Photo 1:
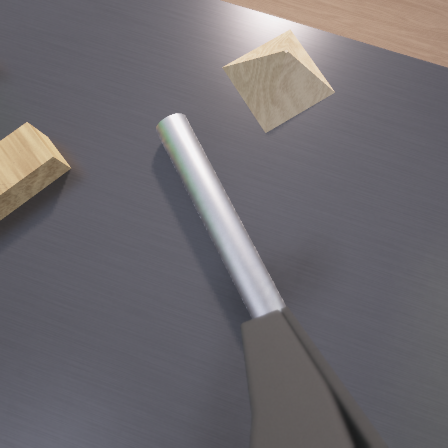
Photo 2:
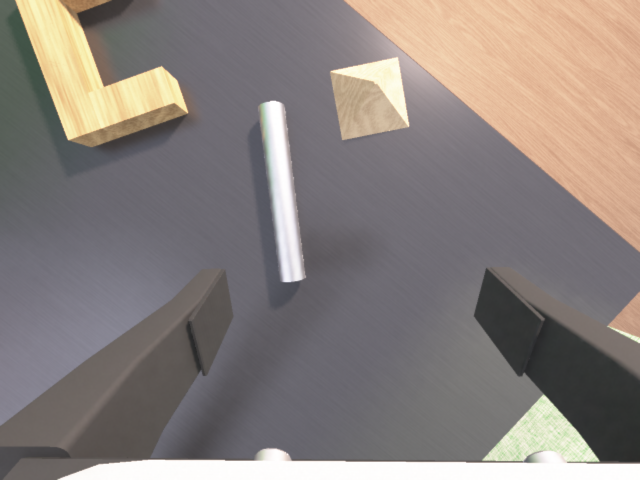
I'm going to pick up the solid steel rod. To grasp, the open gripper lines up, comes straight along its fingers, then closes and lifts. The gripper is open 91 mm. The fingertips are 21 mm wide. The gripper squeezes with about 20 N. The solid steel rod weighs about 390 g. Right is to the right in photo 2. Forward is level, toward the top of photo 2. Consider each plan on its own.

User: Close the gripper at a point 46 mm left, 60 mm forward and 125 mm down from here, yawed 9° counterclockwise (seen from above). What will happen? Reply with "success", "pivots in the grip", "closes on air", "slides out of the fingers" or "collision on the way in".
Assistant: success

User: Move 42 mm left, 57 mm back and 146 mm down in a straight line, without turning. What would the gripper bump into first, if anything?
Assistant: The table

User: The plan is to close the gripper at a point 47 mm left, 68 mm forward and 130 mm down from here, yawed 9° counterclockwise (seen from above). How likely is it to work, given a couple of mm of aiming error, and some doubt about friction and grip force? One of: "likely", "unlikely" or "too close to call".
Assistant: likely

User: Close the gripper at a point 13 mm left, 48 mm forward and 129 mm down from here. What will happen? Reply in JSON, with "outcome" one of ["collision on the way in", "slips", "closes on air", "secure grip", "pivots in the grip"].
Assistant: {"outcome": "secure grip"}

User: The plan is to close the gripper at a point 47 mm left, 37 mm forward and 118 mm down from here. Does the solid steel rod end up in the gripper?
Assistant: No

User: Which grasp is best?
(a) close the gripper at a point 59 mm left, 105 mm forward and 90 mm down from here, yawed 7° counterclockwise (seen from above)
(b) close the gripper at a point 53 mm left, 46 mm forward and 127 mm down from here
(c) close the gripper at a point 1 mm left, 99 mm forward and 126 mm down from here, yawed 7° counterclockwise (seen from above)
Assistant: (b)

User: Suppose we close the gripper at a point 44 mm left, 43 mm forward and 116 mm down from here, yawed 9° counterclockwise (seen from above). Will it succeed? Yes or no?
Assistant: No

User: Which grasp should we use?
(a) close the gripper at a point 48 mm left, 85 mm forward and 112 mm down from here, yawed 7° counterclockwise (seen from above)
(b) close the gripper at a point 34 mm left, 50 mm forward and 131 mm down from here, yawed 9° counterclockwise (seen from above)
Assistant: (b)

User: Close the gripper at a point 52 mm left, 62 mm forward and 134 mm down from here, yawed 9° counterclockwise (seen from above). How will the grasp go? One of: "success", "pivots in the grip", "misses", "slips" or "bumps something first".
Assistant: success
